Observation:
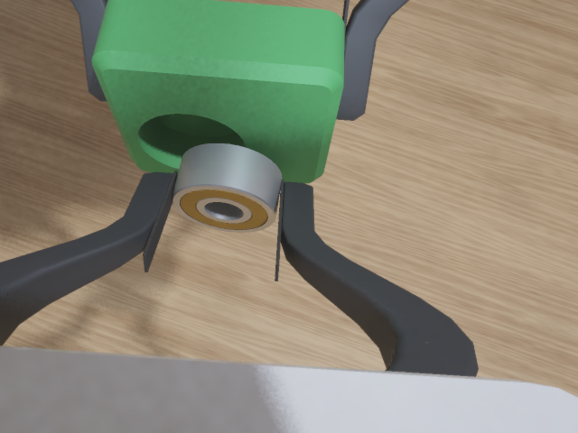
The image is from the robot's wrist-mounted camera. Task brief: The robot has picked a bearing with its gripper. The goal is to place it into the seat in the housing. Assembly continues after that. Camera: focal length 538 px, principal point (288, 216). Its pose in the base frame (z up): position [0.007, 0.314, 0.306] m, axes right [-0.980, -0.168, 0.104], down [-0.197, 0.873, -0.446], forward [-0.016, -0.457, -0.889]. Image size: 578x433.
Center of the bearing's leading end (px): (231, 171)
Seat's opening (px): (192, 145)
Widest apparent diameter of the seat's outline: 110 px
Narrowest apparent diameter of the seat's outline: 56 px
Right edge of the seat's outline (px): (245, 153)
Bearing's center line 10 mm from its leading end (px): (223, 211)
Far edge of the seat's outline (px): (191, 171)
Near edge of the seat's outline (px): (194, 115)
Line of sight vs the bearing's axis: 61°
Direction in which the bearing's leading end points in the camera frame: [0.12, -0.90, 0.43]
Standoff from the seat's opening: 3 mm
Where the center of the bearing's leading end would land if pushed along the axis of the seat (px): (232, 161)
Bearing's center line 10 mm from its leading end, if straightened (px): (227, 211)

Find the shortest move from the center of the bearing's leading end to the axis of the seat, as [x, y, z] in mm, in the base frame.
[8.7, 1.2, 5.1]

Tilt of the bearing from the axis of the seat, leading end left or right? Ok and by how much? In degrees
4° right

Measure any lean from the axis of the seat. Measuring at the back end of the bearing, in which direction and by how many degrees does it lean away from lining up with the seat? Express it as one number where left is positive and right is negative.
+4°

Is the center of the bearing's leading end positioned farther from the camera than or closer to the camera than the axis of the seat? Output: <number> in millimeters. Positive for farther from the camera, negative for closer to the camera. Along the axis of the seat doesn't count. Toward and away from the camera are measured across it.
4

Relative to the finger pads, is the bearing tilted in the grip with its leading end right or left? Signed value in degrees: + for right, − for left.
4

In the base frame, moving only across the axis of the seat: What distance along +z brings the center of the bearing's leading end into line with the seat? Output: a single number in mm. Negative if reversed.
5

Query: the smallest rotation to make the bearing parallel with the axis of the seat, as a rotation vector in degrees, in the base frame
[0, 0, 4]
